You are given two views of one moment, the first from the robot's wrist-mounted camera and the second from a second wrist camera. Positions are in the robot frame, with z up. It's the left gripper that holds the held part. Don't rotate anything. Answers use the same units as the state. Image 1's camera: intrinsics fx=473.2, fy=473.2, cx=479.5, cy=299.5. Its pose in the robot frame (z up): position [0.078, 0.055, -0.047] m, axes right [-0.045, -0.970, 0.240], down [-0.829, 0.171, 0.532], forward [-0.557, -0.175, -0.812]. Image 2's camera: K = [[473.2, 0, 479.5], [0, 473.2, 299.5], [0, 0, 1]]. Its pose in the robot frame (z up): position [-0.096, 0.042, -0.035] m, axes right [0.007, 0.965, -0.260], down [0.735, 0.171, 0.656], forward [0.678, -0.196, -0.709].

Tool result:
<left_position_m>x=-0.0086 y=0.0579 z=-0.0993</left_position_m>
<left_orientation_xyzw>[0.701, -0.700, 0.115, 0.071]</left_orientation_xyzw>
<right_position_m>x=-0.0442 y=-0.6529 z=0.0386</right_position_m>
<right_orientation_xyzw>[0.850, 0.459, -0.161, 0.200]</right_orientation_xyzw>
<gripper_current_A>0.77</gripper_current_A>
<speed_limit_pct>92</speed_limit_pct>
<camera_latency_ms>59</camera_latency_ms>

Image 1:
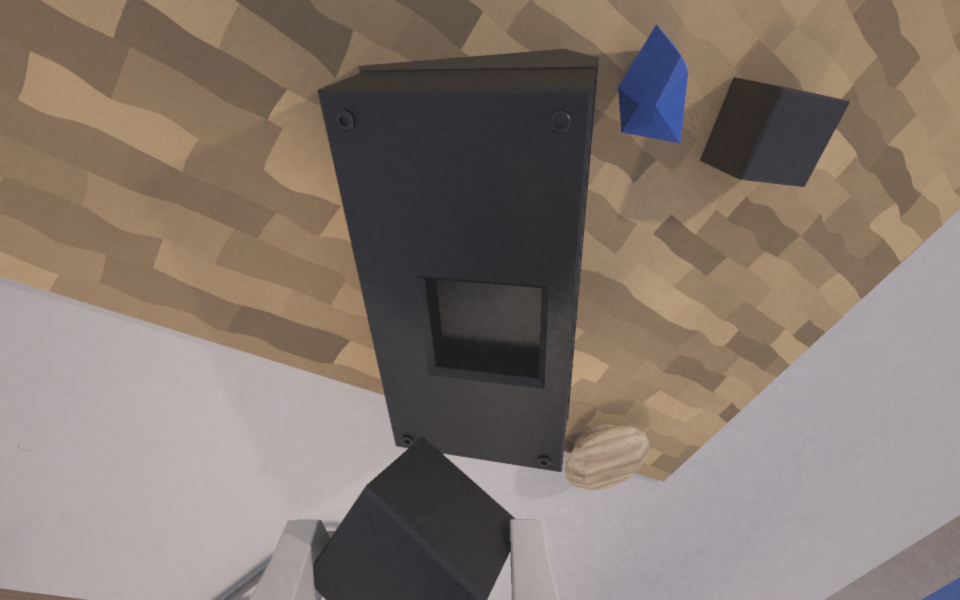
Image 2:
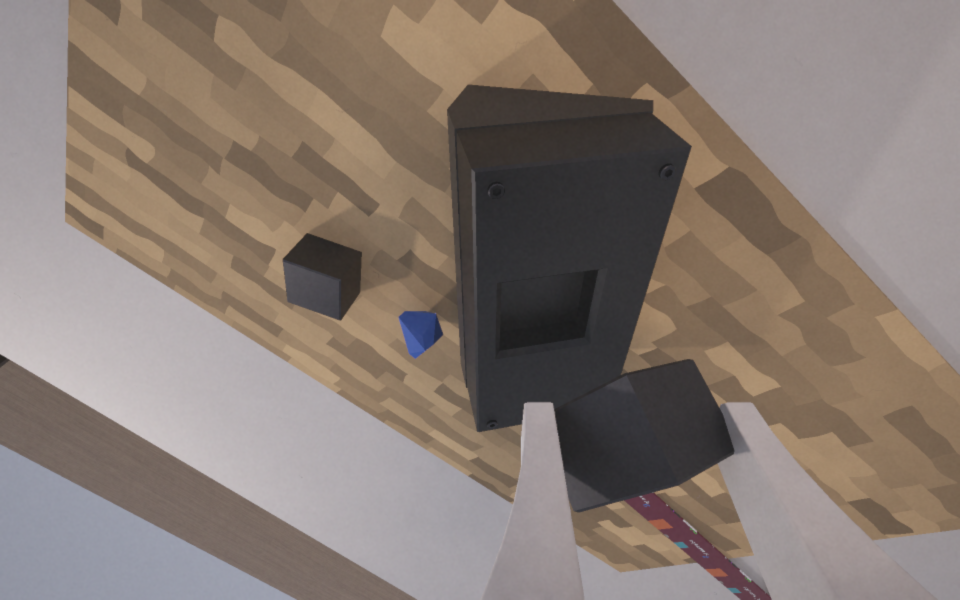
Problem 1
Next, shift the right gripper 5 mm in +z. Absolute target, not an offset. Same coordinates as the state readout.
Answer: x=-0.0442 y=-0.6529 z=0.0436
